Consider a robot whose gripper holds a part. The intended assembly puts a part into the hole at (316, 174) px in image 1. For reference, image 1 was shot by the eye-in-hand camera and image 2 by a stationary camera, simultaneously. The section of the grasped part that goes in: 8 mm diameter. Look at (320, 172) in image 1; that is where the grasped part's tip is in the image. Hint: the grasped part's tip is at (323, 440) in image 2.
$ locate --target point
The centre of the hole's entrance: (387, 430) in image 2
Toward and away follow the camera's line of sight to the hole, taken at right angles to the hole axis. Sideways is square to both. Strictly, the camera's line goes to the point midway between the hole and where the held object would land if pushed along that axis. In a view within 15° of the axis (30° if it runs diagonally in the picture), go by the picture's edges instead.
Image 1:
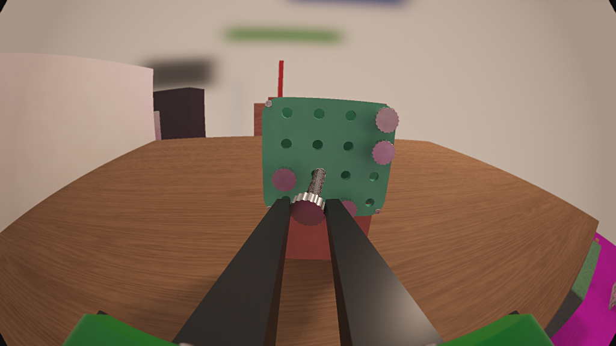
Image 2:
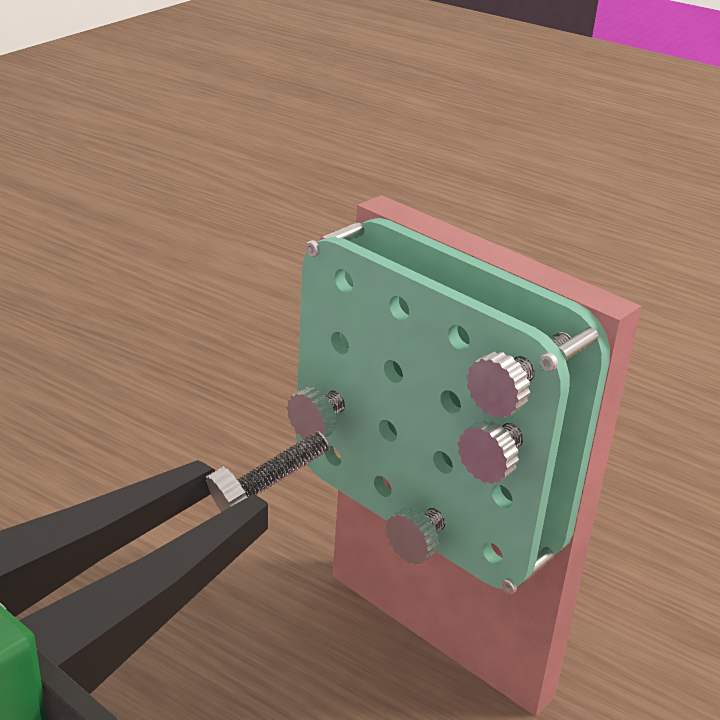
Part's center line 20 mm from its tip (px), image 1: (314, 191)
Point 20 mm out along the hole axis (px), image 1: (317, 183)
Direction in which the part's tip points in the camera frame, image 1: [0.22, -0.55, 0.81]
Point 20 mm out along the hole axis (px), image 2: (349, 454)
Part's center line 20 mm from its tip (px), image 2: (272, 471)
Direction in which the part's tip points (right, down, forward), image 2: [0.80, -0.47, 0.36]
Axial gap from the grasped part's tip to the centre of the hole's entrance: 34.7 mm
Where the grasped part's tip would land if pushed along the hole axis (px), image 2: (392, 400)
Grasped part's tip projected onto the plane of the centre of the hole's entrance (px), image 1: (317, 158)
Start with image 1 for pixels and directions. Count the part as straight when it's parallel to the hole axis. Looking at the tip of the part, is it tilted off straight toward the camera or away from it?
Toward
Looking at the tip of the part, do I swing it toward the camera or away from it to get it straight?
Away
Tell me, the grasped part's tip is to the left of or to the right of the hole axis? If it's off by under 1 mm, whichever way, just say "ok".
Right
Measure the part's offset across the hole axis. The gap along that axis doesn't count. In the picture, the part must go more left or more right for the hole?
More left
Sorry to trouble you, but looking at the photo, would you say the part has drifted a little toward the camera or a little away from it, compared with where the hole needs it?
toward
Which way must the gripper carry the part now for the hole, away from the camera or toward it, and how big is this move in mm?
Away from the camera, 13.2 mm.
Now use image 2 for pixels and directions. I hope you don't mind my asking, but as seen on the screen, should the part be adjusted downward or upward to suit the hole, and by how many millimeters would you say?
Downward, 8.4 mm
